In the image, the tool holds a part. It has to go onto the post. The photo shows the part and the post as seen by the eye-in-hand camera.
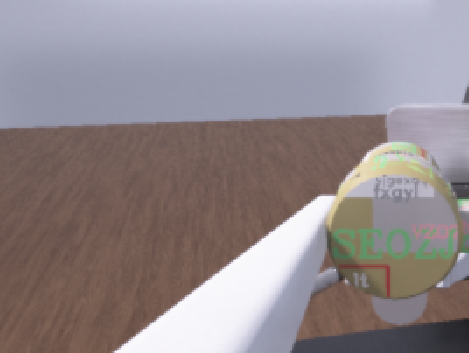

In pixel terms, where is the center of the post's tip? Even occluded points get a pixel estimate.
(399, 298)

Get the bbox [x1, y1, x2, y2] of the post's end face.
[371, 272, 426, 324]

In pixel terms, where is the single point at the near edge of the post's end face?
(404, 272)

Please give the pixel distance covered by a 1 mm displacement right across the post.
3.6

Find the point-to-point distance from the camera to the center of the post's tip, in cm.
18.7 cm

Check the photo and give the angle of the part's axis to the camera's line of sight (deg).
14 degrees

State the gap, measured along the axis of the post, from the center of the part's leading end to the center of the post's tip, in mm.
3.7 mm

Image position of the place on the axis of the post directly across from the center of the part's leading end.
(398, 304)

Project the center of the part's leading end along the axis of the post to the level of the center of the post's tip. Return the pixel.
(400, 181)

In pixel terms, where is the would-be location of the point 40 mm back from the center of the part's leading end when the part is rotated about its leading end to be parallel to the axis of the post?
(385, 232)

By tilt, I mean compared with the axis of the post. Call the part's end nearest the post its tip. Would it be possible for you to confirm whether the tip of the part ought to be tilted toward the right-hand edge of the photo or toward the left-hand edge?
It ought to be tilted toward the right-hand edge.

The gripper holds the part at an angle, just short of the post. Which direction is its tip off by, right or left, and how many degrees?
Left, 3 degrees

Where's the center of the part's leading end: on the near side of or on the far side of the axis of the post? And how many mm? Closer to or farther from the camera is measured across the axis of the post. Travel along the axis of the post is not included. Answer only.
Near side, 32.4 mm
